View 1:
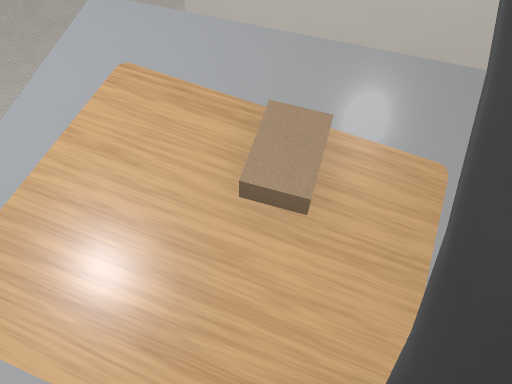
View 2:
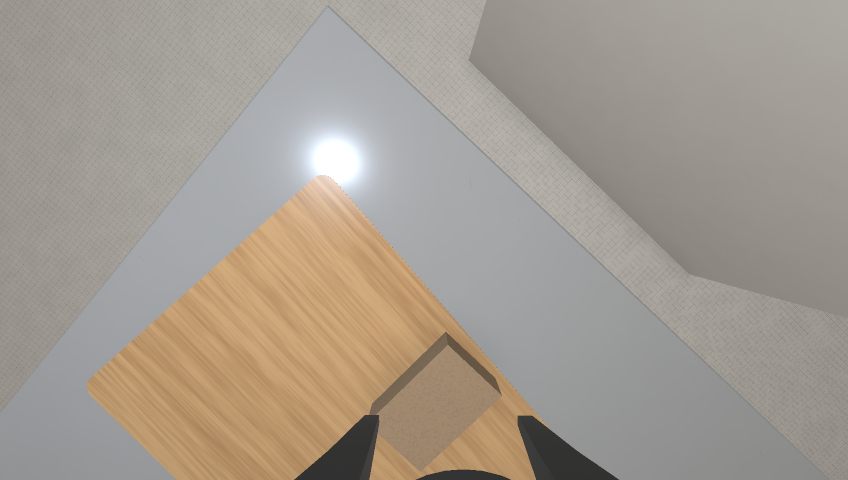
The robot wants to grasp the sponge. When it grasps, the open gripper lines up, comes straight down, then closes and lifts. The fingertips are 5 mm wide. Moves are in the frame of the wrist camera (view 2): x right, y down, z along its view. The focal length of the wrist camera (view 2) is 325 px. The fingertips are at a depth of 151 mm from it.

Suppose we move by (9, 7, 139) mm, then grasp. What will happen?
It slips out as the fingers close.
